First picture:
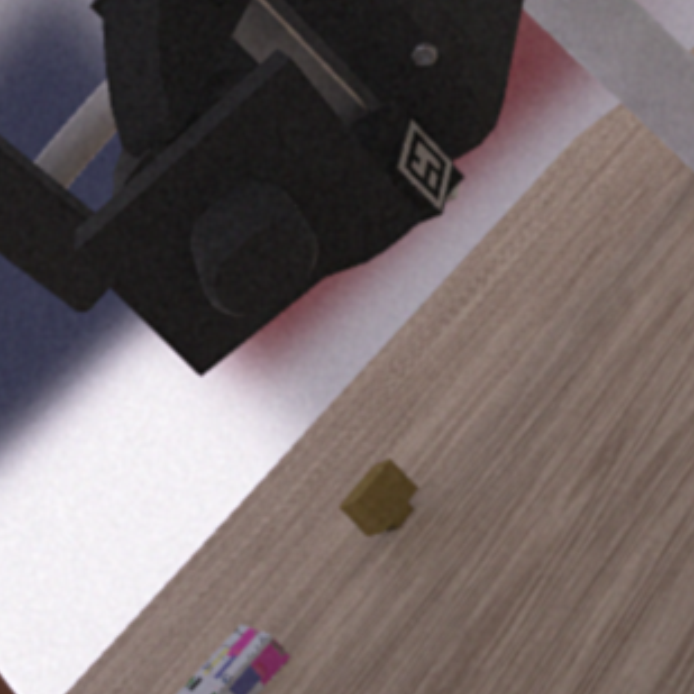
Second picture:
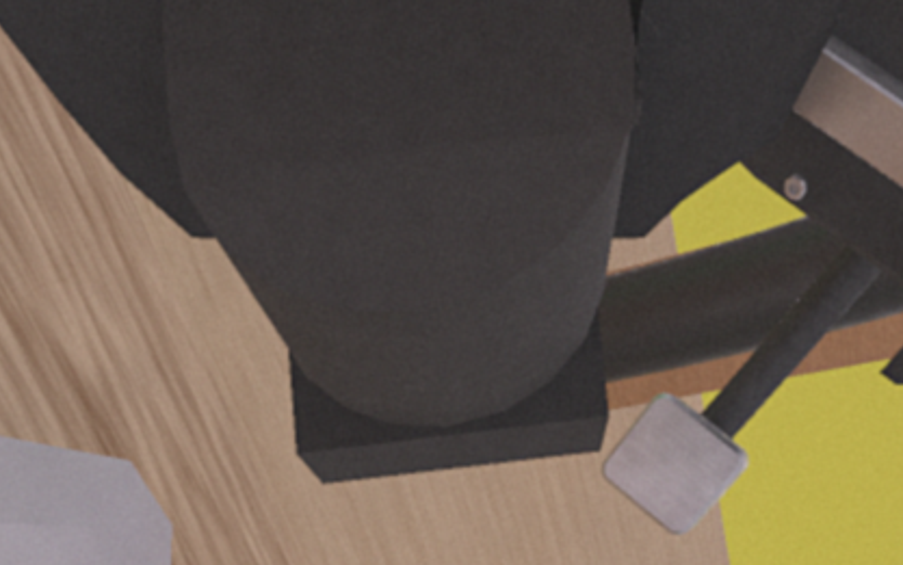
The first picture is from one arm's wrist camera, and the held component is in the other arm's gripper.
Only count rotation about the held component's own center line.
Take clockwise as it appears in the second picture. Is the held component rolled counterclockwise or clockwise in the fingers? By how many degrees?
5 degrees counterclockwise
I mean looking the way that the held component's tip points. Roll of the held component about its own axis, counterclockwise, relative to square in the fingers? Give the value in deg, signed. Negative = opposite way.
5
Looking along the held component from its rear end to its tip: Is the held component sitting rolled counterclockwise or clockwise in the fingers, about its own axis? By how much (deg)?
5 degrees counterclockwise
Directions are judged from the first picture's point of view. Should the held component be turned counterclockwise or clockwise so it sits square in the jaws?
counterclockwise
